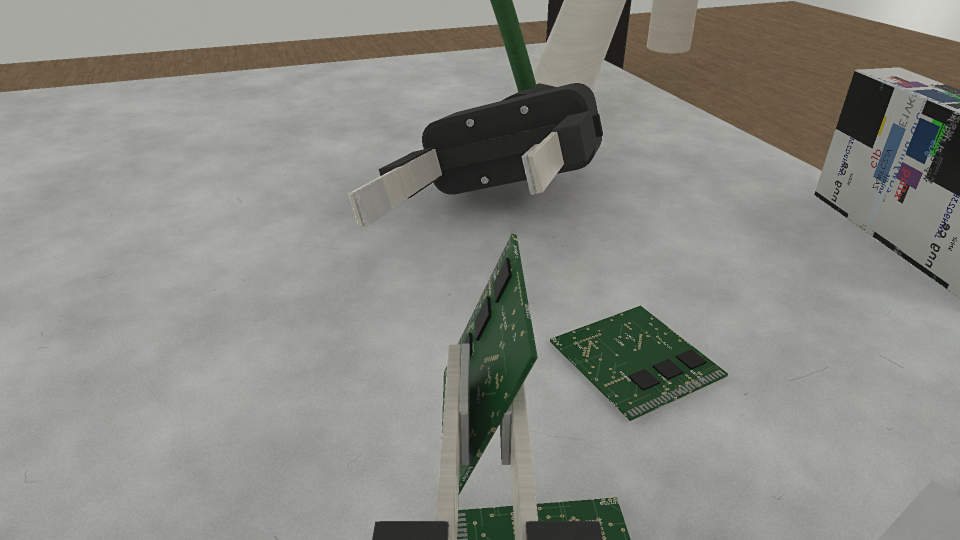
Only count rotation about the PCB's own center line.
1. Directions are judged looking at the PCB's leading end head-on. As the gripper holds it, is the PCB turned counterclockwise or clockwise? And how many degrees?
counterclockwise, 22 deg
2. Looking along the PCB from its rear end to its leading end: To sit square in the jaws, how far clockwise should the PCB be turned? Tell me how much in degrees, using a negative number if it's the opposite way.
-22
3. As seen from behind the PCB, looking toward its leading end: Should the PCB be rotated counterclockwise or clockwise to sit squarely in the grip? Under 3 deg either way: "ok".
counterclockwise
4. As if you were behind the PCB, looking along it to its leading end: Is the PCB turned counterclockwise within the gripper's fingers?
no
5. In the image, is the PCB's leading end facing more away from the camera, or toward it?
away
